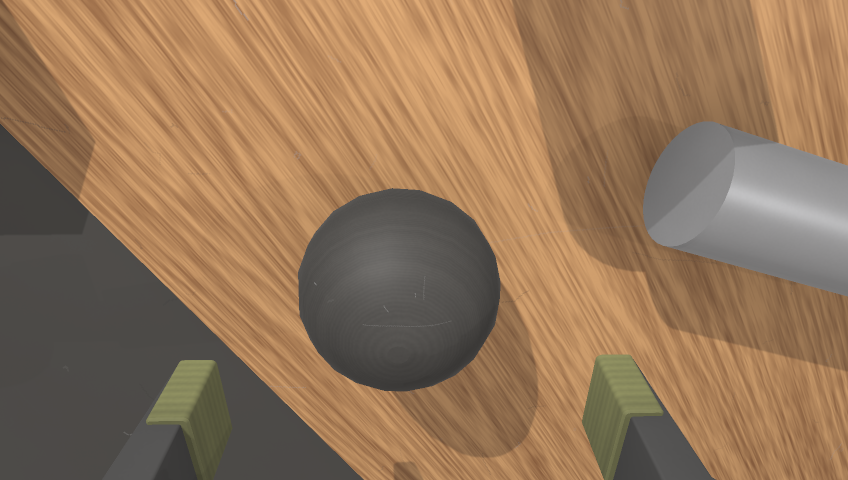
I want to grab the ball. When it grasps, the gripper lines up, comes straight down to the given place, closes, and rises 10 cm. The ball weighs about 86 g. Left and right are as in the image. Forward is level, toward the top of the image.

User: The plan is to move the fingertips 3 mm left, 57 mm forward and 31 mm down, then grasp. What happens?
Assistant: The fingers miss it, and close on air.

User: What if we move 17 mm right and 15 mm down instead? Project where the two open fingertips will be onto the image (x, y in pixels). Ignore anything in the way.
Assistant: (304, 354) and (630, 350)

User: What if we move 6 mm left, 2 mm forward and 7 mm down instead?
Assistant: (209, 370) and (557, 365)

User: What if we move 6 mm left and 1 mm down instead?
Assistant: (203, 392) and (563, 386)
